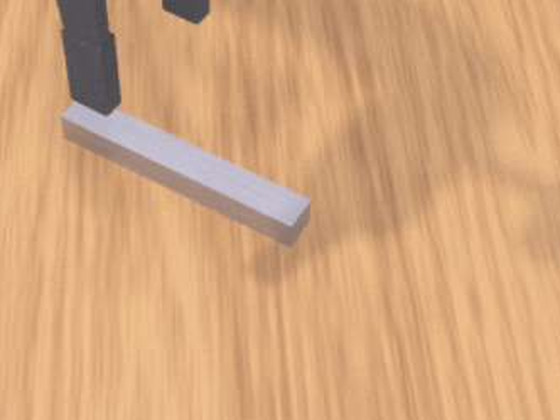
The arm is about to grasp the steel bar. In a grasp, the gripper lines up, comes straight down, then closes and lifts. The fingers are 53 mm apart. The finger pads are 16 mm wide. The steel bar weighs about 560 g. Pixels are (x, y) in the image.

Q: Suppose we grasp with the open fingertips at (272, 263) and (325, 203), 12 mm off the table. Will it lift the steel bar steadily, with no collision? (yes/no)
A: no
